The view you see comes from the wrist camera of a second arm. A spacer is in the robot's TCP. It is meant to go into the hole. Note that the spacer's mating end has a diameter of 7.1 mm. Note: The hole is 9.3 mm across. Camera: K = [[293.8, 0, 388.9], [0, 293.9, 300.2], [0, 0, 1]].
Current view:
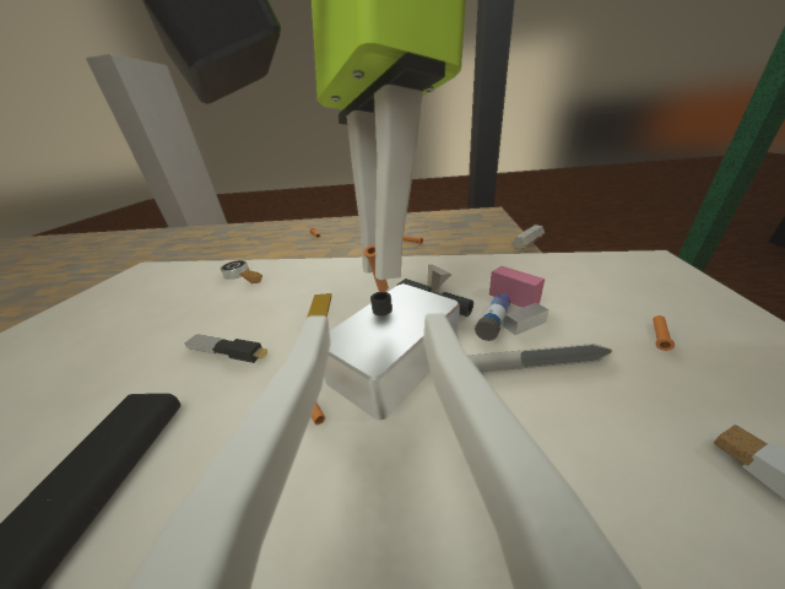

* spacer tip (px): (383, 288)
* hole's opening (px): (380, 296)
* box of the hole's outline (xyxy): [374, 293, 387, 300]
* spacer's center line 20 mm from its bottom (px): (376, 266)
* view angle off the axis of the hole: 59.3 degrees
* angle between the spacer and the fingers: 34.0 degrees
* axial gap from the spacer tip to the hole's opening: 10.9 mm
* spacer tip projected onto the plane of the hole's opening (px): (384, 302)

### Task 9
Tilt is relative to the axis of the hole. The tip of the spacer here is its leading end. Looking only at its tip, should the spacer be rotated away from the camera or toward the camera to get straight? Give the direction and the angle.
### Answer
Toward the camera, 17.2°

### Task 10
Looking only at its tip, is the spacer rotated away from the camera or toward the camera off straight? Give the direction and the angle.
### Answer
Away from the camera, 17.2°

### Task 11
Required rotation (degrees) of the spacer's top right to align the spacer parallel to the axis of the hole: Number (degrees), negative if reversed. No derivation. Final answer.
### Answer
7.5

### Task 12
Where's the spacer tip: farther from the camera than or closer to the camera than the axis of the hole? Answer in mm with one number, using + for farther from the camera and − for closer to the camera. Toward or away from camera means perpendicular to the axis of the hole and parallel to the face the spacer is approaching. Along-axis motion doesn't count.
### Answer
-8.2

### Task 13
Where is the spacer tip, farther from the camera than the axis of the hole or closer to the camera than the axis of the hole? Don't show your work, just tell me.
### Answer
closer
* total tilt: 18.7 degrees
